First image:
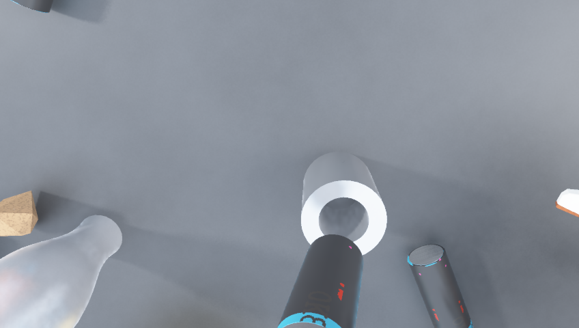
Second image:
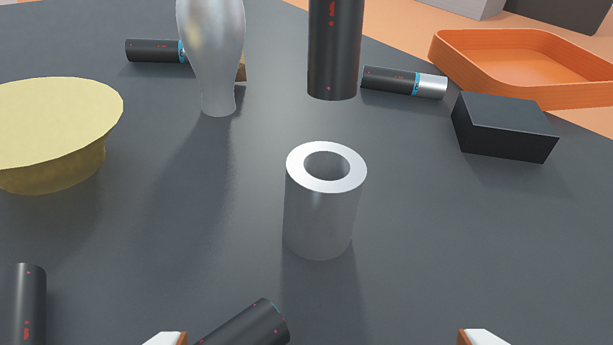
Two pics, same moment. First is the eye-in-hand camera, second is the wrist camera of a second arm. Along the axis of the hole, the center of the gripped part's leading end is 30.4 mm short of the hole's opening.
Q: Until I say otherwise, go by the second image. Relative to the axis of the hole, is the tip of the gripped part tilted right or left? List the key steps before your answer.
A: Tip at (331,93)
30 mm back along its center line: (336,4)
If it were straight, that would be at (343,7)
The difference has a component of 7.7 px left
At about 3.11 px/mm, that's 7.7 / 3.11 = 2.5 mm
Its tail end leans asin(2.5 / 30) = 5° that way, so its tip points right
=> Right

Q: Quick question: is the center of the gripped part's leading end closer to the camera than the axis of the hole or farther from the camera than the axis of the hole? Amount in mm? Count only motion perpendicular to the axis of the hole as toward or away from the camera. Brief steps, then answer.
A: The second image: tip at (331,93), hole at (326,165)
The first image: tip at (334,259), hole at (343,220)
Let g be the gap along the axis, d the offset away from the second image's camera, and s the offset to the right in the second image
s ≈ -2.1 mm
In the second image it looks 26.5 mm out along the axis: 0.78 g + 0.63 d + 0.01 s = 26.5
In the first image it looks 11.8 mm out along the axis: 0.42 g - 0.53 d - 0.74 s = 11.8
Solving: g = 30.3 mm, d = 4.6 mm
=> Farther, 4.6 mm

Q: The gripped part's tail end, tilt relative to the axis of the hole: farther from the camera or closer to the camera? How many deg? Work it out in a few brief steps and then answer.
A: If it were straight, the gripped part would be seen about 62° from end-on
It's seen about 71° from end-on
Its tail end leans 71 - 62 = 9° farther from the camera, so its tip points closer to the camera
=> Farther, 9 degrees

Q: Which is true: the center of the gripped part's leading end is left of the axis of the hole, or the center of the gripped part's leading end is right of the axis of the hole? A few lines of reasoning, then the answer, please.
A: Tip at (331,93), hole at (326,165)
Gap along the axis ≈ 30.4 mm
Pushed straight in, it lands at (322,157)
Its miss has a component of 4.9 px left
Scale that way ≈ 2.4 px/mm
Offset = 4.9 / 2.4 = 2.0 mm
=> Left
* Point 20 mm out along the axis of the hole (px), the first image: (347,244)
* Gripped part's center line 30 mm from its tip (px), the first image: (319,318)
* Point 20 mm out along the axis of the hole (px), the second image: (332,124)
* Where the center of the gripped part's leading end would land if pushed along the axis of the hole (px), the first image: (331,220)
